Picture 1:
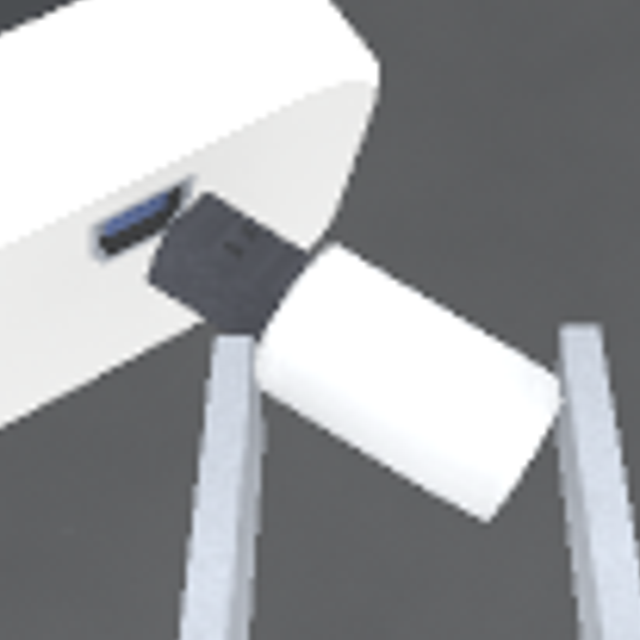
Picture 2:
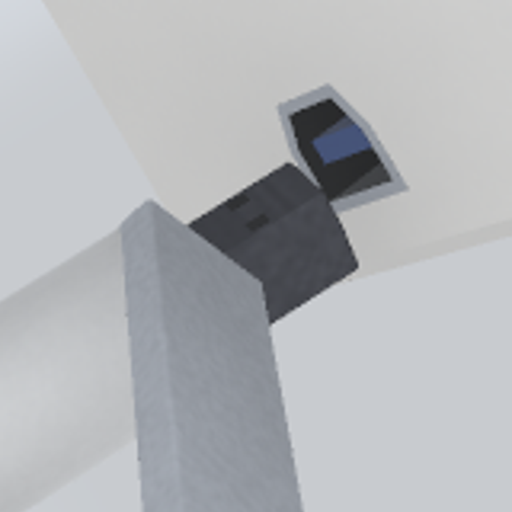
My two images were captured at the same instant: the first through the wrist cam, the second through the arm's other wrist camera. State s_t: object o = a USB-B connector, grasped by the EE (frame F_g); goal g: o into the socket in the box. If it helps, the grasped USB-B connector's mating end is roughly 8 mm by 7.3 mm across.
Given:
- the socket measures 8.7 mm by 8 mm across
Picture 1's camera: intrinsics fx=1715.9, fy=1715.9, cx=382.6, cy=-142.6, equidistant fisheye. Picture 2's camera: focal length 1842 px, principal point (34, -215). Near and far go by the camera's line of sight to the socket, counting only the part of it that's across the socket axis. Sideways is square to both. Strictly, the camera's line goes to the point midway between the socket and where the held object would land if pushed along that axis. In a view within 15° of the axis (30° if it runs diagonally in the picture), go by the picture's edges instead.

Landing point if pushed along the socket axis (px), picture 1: (149, 203)
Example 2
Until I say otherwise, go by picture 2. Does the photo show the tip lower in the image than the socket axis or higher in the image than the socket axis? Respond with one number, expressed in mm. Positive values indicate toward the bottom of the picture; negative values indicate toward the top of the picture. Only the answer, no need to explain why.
3
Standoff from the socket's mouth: 4 mm
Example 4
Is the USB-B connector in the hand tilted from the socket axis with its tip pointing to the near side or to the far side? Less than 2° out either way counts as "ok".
Near side
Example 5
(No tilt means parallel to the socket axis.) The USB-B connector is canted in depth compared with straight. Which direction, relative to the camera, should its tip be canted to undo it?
Away from the camera
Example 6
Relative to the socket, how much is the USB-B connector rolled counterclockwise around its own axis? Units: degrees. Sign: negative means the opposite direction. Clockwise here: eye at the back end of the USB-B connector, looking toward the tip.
-30
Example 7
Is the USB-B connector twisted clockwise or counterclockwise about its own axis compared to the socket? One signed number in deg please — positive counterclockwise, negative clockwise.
-30
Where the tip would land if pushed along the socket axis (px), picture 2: (352, 186)
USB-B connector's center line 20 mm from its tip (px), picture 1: (365, 356)
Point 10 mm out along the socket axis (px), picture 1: (199, 310)
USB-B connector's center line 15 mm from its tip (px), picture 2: (165, 308)
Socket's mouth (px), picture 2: (335, 148)
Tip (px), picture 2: (321, 209)
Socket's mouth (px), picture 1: (140, 223)
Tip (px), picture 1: (172, 237)
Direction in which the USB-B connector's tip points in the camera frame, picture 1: [-0.85, -0.49, 0.18]
